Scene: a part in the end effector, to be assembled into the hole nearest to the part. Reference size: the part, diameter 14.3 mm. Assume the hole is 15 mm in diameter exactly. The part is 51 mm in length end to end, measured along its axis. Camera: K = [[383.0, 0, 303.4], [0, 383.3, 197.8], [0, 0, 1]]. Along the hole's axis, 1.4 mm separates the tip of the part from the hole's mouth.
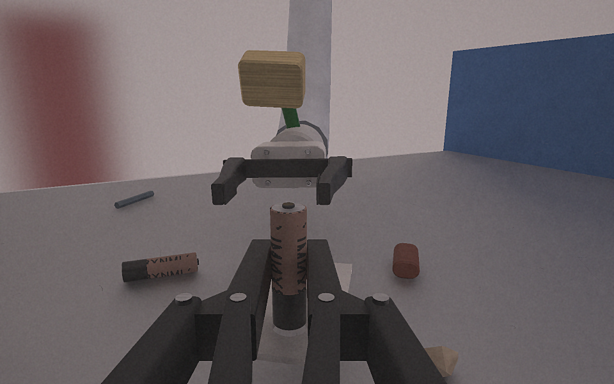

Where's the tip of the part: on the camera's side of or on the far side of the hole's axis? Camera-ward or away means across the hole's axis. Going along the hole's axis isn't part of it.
Far side
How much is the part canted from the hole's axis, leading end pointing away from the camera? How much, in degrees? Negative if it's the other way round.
0
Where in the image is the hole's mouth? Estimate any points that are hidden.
(290, 325)
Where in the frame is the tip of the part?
(289, 320)
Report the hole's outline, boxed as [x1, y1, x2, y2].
[272, 315, 308, 336]
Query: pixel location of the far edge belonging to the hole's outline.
(290, 315)
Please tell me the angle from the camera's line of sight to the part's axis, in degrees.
57
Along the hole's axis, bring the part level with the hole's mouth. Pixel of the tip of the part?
(289, 323)
